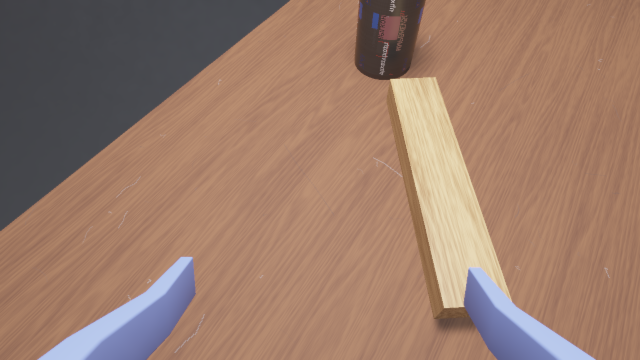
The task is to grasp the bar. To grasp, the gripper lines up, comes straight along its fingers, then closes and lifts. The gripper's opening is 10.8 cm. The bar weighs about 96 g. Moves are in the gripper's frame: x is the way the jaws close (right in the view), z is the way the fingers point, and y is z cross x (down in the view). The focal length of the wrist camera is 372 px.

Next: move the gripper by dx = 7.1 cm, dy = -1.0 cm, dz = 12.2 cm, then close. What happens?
It's held firmly, and lifts cleanly.
